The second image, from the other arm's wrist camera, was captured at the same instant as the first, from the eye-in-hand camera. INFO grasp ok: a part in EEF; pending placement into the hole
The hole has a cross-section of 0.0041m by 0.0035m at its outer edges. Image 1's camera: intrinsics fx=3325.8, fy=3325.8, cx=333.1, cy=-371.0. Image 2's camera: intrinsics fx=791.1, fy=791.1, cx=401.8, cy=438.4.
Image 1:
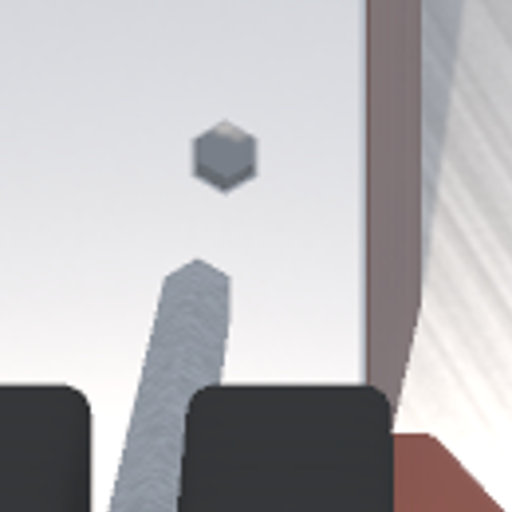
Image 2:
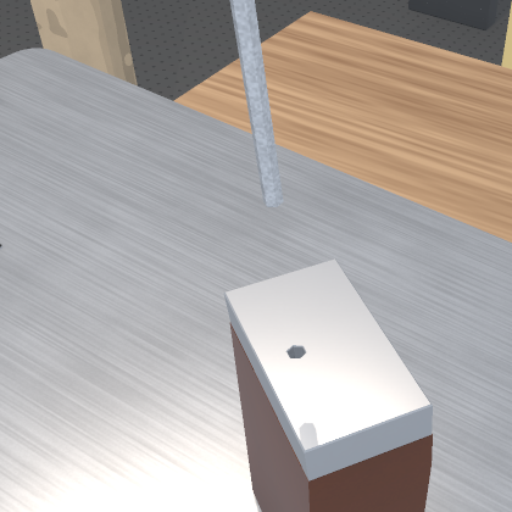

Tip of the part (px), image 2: [273, 202]
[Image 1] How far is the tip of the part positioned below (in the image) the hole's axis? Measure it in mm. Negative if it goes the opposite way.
0.0
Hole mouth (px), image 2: [296, 351]
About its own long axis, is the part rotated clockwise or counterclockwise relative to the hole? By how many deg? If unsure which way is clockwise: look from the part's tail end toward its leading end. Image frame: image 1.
0 deg
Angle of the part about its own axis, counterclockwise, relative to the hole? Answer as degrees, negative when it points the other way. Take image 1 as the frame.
0
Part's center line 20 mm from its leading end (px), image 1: [178, 397]
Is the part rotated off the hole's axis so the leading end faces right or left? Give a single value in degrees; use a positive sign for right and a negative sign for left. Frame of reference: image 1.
0
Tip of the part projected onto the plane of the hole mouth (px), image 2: [296, 351]
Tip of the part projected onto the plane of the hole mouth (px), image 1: [224, 157]
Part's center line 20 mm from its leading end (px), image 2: [257, 95]
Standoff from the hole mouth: 38.0 mm
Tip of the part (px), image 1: [197, 294]
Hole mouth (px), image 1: [225, 157]
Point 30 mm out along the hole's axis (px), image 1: [205, 260]
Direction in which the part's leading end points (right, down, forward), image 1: [0.00, -0.02, 1.00]
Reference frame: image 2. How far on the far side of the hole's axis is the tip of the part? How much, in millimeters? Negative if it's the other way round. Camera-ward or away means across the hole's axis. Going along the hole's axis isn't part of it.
0.0
